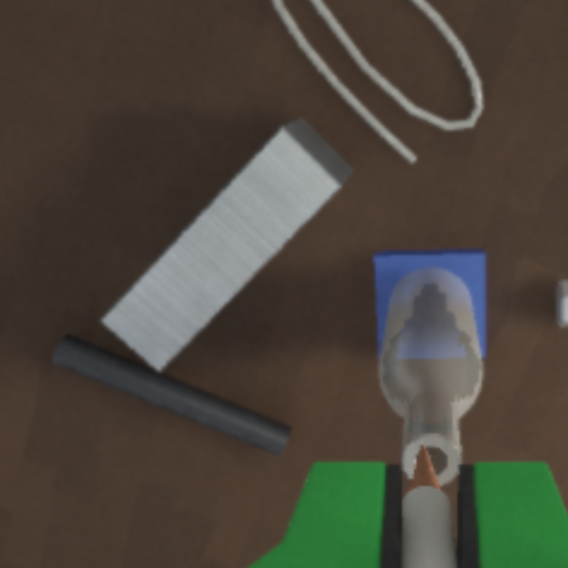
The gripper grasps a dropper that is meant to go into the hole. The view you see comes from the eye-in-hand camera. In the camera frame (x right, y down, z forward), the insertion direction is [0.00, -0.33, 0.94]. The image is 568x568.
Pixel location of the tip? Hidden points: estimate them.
(422, 448)

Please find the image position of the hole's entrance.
(431, 461)

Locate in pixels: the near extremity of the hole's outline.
(431, 446)

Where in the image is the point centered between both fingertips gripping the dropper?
(429, 516)

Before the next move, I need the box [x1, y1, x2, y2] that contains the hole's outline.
[414, 446, 447, 476]

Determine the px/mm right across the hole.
5.5

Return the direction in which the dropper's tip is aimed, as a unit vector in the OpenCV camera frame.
[-0.03, -0.29, 0.96]

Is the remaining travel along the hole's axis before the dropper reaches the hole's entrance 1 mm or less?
No

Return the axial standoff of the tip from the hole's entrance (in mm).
14

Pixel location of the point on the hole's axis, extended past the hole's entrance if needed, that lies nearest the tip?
(431, 499)

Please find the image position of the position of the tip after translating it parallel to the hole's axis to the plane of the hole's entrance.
(423, 414)

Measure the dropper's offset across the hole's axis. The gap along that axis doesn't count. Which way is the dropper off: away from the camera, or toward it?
toward

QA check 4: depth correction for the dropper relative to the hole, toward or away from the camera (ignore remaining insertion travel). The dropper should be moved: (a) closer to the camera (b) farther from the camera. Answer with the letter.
b

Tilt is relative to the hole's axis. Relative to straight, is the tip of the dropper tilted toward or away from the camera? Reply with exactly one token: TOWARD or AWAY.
AWAY

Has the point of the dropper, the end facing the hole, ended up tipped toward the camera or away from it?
Away from it
